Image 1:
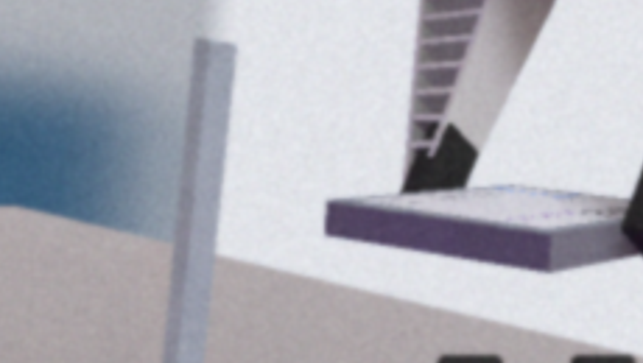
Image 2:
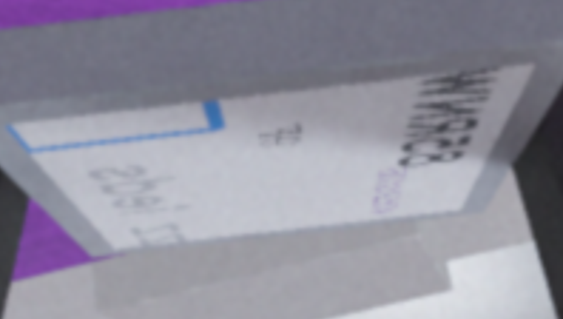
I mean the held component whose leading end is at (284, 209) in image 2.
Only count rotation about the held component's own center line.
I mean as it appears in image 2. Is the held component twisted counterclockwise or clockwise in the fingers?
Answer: Counterclockwise
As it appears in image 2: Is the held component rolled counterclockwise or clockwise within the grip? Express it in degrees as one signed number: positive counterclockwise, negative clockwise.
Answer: 6
